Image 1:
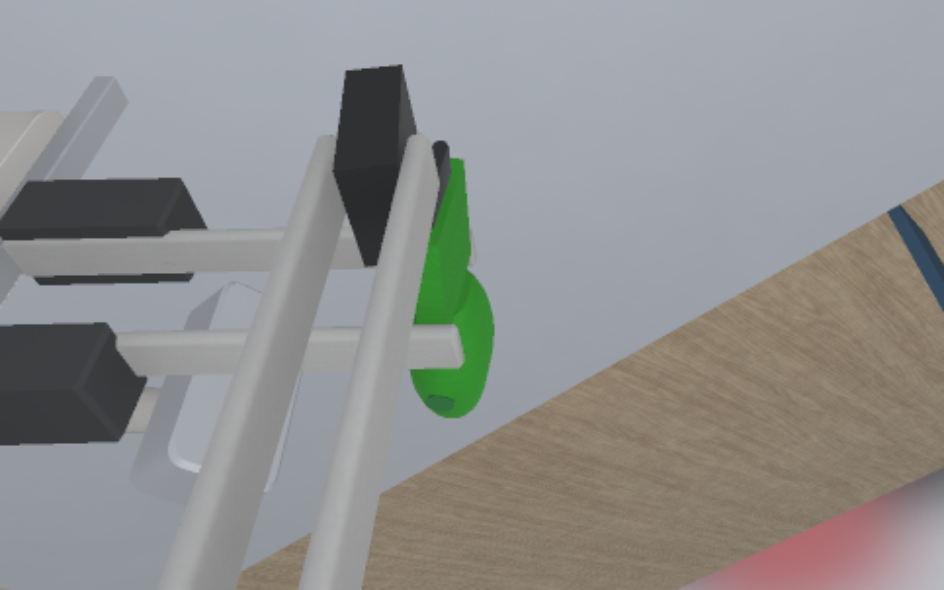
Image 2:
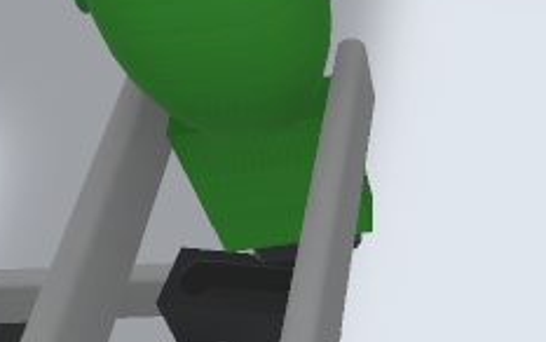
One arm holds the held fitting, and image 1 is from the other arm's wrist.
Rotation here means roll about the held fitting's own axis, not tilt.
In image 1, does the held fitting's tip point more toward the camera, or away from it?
toward
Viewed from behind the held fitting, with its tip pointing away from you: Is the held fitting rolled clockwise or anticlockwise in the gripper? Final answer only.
anticlockwise
